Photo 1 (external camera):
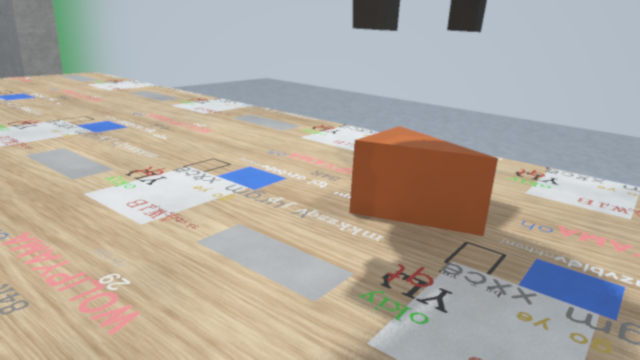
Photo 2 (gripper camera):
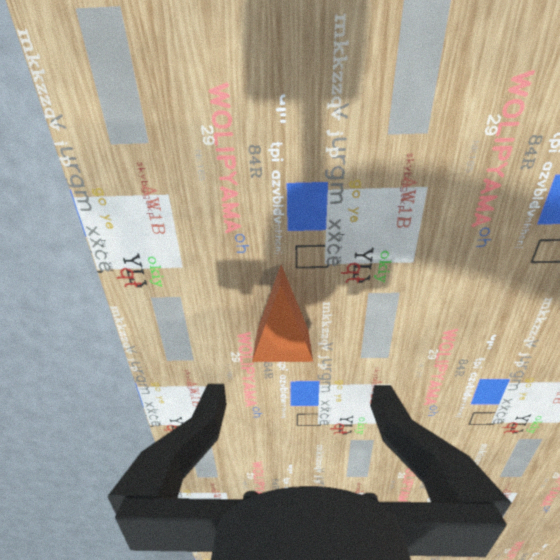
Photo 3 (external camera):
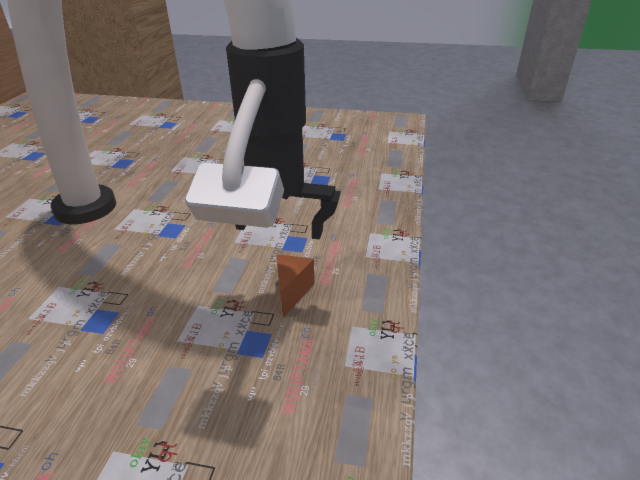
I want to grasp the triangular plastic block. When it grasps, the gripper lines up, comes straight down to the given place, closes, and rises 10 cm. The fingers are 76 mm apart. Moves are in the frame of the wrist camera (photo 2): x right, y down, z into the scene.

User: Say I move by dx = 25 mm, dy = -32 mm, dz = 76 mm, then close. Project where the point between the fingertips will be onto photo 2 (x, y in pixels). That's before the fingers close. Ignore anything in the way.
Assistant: (322, 314)

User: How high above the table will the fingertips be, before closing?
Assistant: 11 mm

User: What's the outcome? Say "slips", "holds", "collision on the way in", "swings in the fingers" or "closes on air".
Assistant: collision on the way in

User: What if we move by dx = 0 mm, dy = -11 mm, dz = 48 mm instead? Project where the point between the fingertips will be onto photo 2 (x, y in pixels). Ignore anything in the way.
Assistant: (293, 349)

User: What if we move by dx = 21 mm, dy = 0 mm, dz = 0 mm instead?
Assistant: (337, 395)

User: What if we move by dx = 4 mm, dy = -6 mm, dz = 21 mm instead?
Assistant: (302, 370)

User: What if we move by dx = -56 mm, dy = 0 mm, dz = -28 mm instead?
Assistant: (168, 425)
